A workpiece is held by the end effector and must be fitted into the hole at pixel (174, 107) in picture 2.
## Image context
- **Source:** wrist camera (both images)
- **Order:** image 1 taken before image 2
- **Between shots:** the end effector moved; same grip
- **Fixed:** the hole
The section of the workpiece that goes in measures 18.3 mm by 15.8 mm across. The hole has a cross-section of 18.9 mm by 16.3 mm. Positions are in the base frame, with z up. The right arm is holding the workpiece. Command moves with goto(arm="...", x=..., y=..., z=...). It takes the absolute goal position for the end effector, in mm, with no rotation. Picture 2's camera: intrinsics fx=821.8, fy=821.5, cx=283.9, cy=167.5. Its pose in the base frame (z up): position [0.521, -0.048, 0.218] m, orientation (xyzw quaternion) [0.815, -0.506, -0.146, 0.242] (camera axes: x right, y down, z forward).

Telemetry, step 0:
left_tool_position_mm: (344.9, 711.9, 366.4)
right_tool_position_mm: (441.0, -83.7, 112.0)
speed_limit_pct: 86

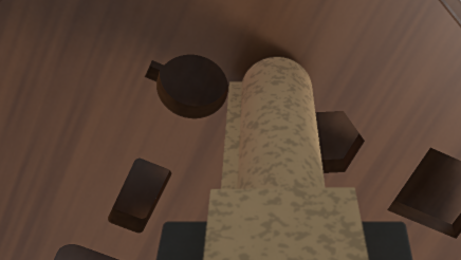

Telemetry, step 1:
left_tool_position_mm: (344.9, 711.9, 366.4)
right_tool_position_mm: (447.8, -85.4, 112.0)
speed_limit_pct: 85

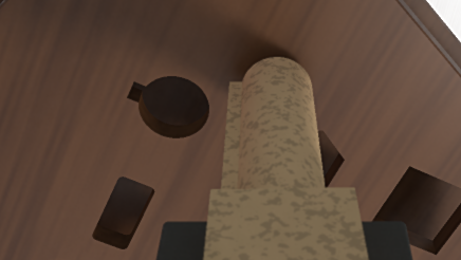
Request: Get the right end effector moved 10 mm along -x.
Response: goto(arm="right", x=437.8, y=-85.4, z=112.0)

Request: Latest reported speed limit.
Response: 85%

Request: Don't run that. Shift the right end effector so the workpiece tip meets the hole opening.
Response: goto(arm="right", x=431.4, y=-67.1, z=109.0)

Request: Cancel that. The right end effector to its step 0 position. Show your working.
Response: Now at (447.8, -85.4, 112.0)
Move by (-6.8, 1.7, 0.0)
x: 447.8 - 6.8 = 441.0
y: -85.4 + 1.7 = -83.7
z: 112.0 + 0.0 = 112.0
So: goto(arm="right", x=441.0, y=-83.7, z=112.0)
